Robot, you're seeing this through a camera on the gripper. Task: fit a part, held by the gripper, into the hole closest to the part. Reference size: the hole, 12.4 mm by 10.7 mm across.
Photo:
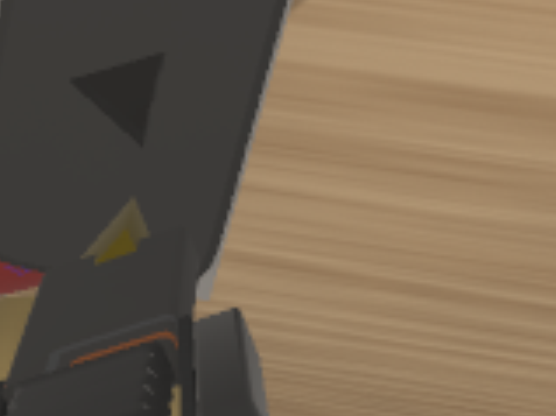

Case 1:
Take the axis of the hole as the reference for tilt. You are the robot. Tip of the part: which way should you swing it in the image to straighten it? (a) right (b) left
b

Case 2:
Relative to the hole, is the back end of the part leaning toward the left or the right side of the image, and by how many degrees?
Toward the left side, 4 degrees

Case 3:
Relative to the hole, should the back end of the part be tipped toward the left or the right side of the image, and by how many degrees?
Toward the right side, 4 degrees

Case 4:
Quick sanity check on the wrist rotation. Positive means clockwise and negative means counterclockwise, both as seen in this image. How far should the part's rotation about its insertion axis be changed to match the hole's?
35°

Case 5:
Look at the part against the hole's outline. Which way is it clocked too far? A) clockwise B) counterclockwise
B

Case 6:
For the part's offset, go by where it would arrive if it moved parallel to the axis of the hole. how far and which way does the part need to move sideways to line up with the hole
1.1 mm left

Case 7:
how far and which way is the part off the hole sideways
1.1 mm right

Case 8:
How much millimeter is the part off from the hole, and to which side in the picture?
1.1 mm to the right

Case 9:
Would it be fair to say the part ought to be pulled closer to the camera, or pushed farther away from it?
pulled

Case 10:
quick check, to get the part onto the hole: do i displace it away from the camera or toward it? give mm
toward the camera, 8.9 mm
